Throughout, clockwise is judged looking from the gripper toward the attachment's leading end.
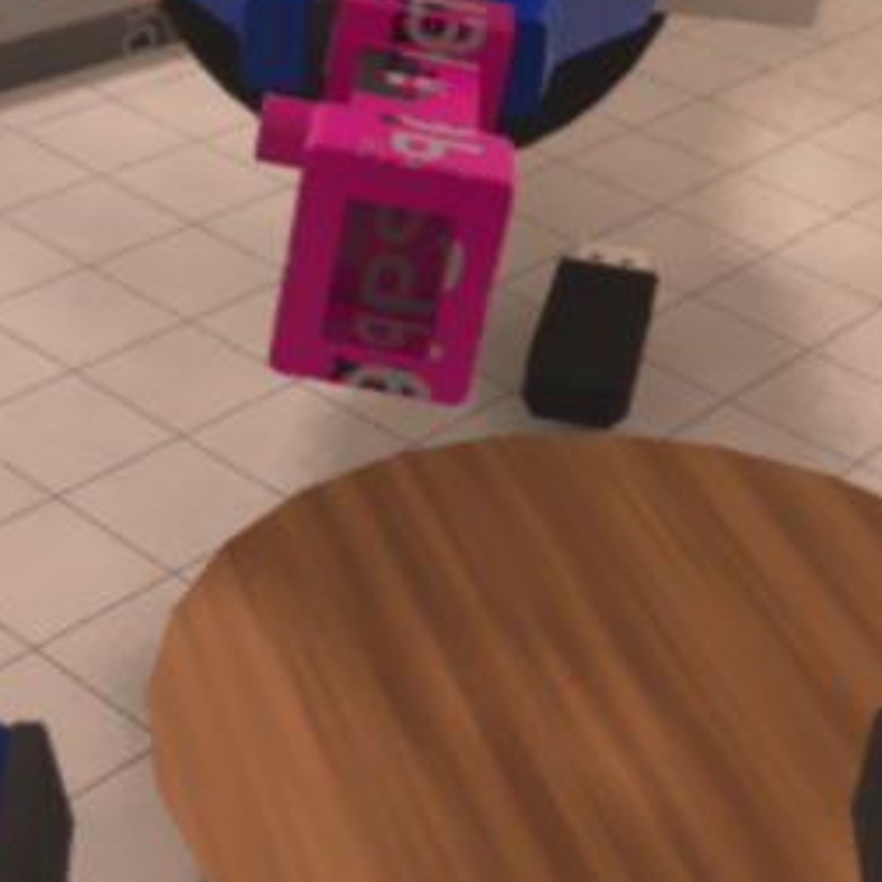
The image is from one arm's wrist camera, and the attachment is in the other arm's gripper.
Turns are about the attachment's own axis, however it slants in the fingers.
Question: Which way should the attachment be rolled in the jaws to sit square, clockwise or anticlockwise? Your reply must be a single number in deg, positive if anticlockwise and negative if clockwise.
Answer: -6
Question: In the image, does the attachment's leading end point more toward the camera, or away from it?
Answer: toward
